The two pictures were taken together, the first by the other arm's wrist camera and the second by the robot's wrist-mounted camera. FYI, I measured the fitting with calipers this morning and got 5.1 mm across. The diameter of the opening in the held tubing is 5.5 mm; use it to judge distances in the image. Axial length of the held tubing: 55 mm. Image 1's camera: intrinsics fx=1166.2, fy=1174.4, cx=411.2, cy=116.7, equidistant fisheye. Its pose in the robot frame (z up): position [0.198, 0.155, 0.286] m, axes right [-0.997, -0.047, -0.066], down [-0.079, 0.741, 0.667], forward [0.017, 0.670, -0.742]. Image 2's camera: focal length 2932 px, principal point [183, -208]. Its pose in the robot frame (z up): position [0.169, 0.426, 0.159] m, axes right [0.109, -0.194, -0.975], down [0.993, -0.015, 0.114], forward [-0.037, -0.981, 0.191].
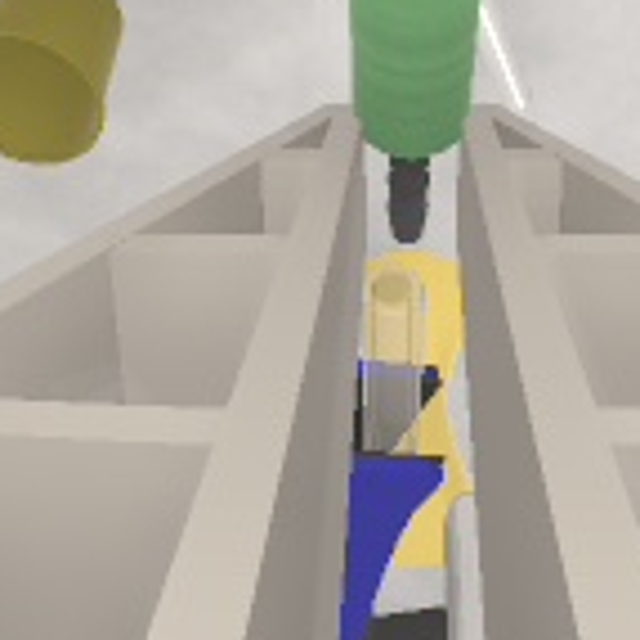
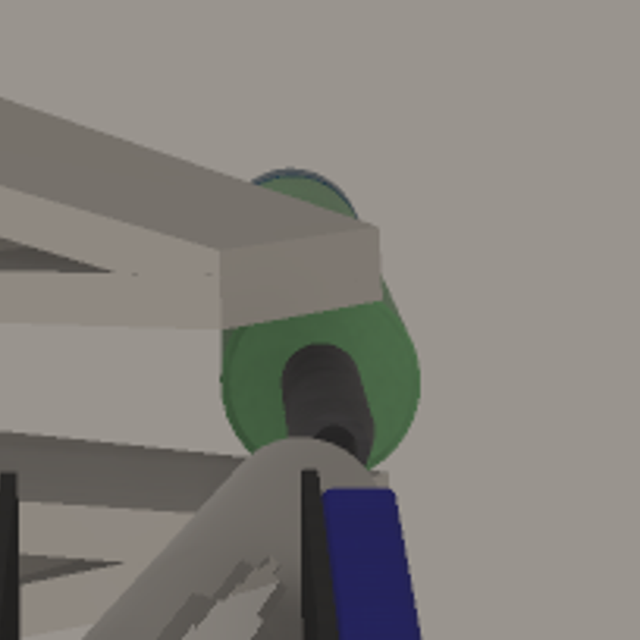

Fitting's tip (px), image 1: [407, 230]
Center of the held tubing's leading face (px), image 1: [392, 287]
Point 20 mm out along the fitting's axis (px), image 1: [404, 306]
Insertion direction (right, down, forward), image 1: [0.02, -0.61, -0.79]
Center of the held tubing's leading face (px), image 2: [303, 521]
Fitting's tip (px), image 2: [334, 448]
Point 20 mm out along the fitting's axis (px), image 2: [349, 519]
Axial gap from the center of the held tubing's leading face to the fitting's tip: 11 mm
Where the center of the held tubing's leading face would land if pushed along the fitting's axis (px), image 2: [298, 481]
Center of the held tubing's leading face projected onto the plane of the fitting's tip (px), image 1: [392, 244]
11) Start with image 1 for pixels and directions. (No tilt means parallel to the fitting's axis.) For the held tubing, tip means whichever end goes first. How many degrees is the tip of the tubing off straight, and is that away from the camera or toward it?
9°, away from the camera
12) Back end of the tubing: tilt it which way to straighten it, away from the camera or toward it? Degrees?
Away from the camera, 9°
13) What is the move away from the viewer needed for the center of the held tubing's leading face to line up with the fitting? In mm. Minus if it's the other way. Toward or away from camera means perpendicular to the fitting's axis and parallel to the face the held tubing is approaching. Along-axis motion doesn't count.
2
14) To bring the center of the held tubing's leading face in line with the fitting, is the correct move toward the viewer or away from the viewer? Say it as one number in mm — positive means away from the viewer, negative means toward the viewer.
2
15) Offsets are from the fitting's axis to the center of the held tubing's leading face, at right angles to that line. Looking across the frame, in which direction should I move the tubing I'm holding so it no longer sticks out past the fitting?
To the right.
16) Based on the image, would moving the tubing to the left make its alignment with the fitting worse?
Yes
